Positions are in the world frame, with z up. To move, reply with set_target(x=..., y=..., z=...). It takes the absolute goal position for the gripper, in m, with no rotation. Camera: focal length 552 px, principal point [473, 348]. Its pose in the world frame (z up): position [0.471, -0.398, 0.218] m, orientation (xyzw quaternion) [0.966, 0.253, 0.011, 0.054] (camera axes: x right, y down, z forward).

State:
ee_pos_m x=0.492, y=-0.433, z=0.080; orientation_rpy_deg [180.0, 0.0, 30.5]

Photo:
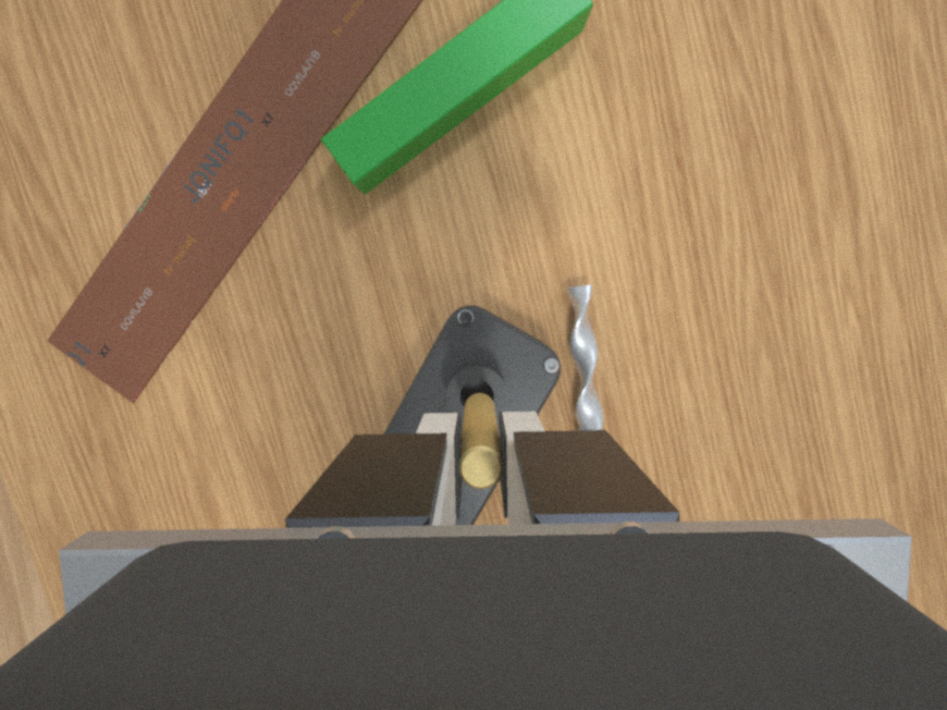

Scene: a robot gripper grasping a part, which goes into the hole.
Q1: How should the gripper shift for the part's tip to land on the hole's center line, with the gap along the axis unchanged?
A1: set_target(x=0.490, y=-0.432, z=0.080)
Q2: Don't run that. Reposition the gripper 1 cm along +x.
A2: set_target(x=0.502, y=-0.433, z=0.080)
